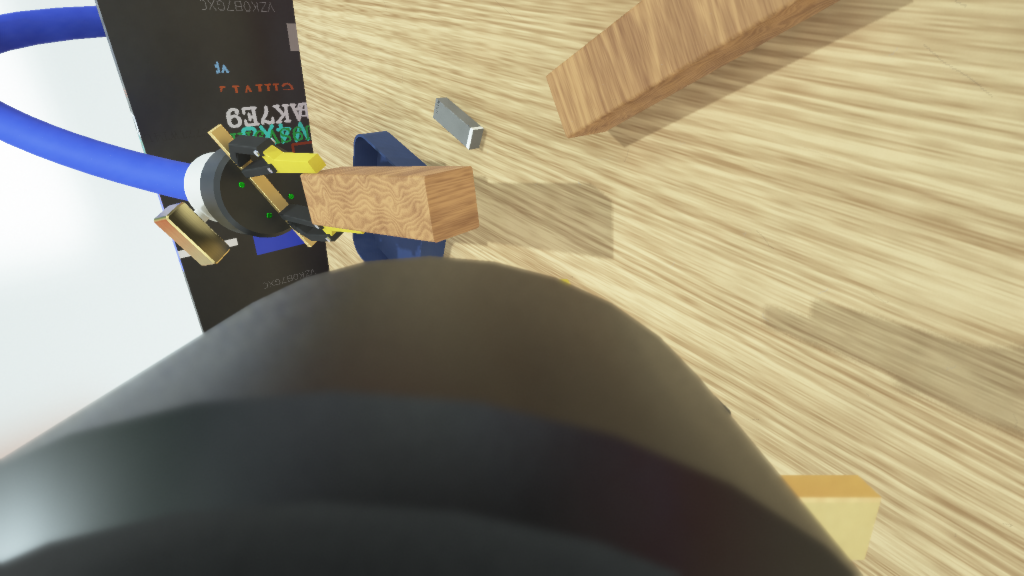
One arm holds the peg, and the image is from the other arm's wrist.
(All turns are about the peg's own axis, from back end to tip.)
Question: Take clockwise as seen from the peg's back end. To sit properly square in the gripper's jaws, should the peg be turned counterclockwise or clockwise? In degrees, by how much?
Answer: Clockwise, 27 degrees
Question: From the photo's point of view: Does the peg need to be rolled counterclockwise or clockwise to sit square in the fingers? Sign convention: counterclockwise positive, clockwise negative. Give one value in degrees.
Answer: 27
